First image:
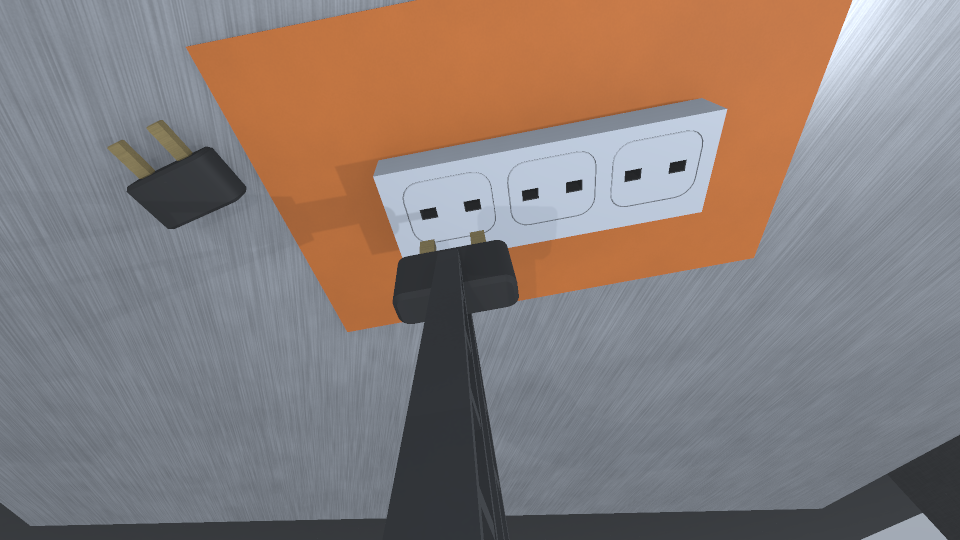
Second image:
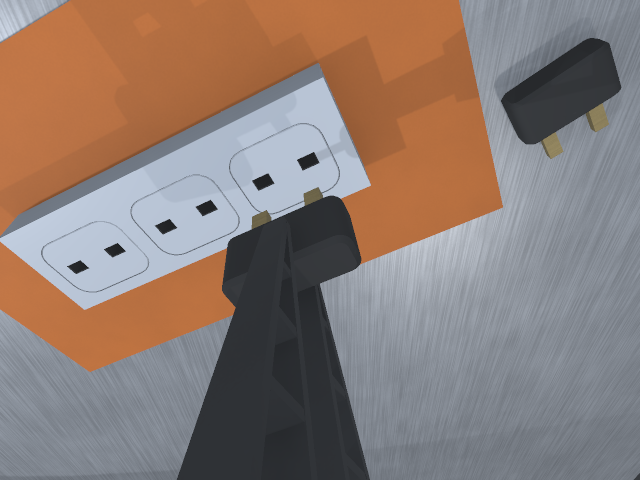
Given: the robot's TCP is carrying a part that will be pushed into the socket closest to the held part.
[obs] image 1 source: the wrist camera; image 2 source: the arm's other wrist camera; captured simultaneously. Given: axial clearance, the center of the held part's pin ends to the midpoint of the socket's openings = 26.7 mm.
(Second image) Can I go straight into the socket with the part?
Yes. It's lined up and straight, so guide it straight in.
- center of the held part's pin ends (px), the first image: (452,239)
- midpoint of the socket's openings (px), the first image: (450,209)
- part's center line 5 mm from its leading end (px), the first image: (453,245)
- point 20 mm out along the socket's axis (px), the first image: (452,230)
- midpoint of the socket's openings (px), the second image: (285,171)
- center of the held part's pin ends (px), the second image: (287,205)
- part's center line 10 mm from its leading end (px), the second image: (288,219)
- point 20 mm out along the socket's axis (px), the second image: (286,196)
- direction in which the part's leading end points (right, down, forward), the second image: [-0.09, -0.61, 0.79]
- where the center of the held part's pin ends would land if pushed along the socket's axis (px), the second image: (285,171)
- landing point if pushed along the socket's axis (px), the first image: (450,209)
